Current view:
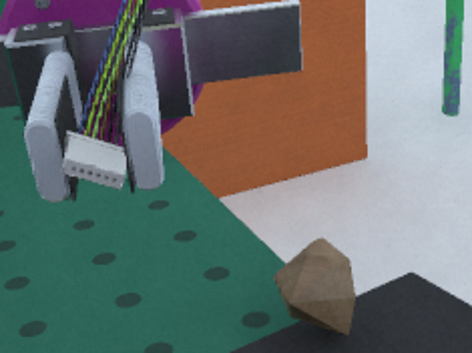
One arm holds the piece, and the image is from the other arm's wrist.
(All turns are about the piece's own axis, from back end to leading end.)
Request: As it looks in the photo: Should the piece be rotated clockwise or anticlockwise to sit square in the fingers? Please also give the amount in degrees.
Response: 27 degrees anticlockwise

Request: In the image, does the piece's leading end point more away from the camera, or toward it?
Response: Toward

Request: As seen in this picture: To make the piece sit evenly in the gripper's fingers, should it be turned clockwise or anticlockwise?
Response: Anticlockwise

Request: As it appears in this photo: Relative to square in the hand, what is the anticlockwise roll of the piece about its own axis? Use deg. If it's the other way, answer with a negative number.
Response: -27
